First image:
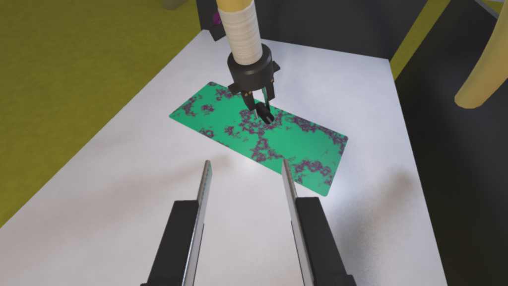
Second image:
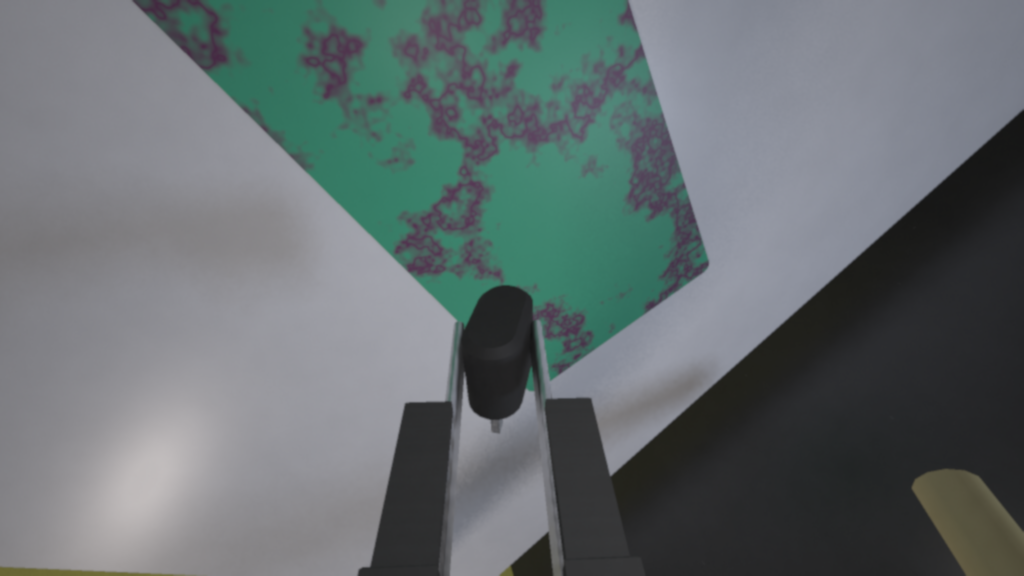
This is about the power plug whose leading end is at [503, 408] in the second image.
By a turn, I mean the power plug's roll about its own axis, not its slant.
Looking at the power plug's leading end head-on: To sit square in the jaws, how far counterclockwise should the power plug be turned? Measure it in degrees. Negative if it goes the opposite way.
-15
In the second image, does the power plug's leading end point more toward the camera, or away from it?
Away
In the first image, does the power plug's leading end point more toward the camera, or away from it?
Toward
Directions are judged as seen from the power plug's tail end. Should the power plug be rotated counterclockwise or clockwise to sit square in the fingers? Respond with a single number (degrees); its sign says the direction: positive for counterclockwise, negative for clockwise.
+15
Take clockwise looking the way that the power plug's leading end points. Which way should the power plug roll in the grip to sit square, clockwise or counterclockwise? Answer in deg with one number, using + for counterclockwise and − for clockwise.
+15
